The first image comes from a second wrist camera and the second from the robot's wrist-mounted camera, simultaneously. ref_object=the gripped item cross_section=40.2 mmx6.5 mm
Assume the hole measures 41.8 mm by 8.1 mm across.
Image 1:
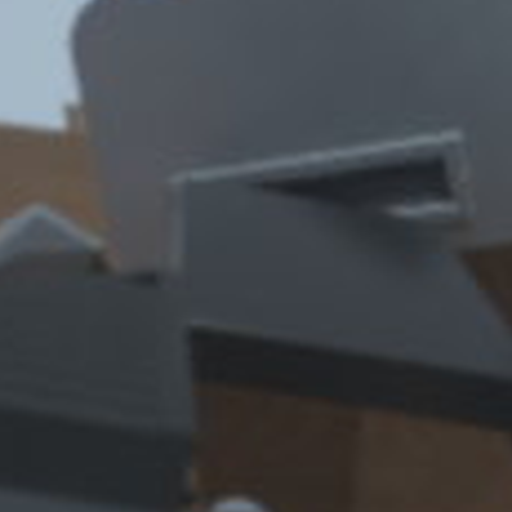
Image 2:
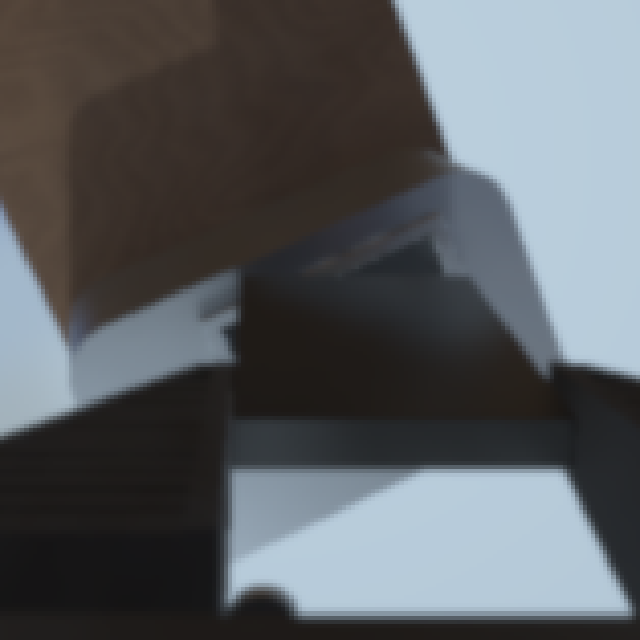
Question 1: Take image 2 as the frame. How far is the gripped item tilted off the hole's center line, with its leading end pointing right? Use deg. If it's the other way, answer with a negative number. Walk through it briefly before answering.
Leading end at (353, 293)
50 mm back along its center line: (394, 417)
If it were straight, that would be at (464, 410)
The difference has a component of 67.3 px left
At about 7.65 px/mm, that's 67.3 / 7.65 = 8.8 mm
Its rear end leans asin(8.8 / 50) = 10° that way, so its leading end points right
=> +10
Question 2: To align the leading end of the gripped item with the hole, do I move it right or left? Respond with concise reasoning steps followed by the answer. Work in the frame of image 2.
Leading end at (353, 293), hole at (335, 300)
Gap along the axis ≈ 4.3 mm
Pushed straight in, it lands at (346, 286)
Its miss has a component of 10.8 px right
Scale that way ≈ 5.39 px/mm
Offset = 10.8 / 5.39 = 2.0 mm
=> Left
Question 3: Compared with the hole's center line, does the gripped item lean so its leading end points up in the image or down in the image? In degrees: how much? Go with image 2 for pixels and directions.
1° up
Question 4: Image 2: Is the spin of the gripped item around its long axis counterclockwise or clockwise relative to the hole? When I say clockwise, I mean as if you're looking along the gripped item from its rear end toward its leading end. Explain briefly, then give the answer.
Across its leading end, its midline runs from (239, 293) to (468, 293)
Matched to the hole, that would run from (247, 334) to (461, 251)
So it's rolled about 22° clockwise
=> Clockwise
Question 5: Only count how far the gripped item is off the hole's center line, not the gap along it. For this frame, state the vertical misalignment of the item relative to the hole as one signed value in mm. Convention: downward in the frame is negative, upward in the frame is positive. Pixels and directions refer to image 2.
+2.5 mm
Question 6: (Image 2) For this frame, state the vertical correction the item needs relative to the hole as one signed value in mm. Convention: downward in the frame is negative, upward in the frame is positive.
-2.5 mm
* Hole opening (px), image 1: (319, 199)
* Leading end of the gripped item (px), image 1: (302, 217)
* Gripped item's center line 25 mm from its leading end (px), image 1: (321, 272)
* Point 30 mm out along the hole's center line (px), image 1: (307, 256)
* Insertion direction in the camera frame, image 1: [0.18, -0.15, 0.97]
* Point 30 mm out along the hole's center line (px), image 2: (388, 360)
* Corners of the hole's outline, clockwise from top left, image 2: (221, 328), (432, 233), (446, 272), (238, 368)
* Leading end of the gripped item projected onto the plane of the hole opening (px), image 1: (304, 210)
